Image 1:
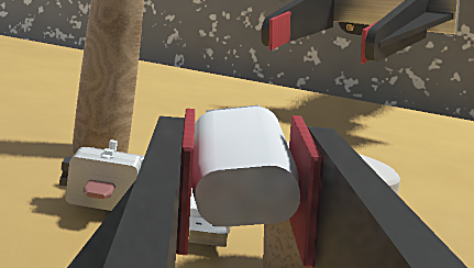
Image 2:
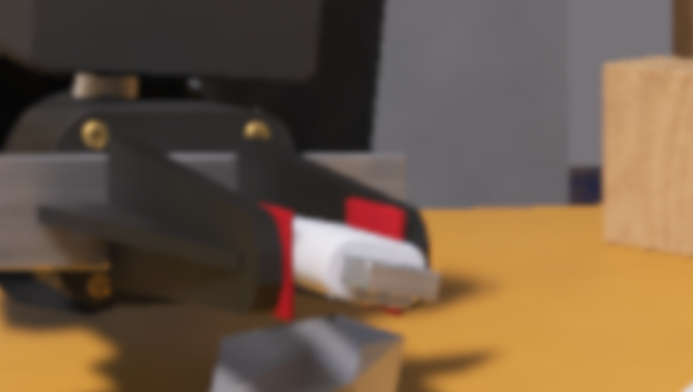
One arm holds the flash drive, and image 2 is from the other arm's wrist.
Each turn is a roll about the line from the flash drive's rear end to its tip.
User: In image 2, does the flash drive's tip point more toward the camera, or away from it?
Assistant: Toward
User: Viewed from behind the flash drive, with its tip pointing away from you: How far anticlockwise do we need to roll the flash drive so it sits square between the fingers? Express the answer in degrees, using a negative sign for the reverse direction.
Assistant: -10
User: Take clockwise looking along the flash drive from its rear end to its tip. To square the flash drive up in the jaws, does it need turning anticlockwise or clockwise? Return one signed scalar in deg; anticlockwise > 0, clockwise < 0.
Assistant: -10
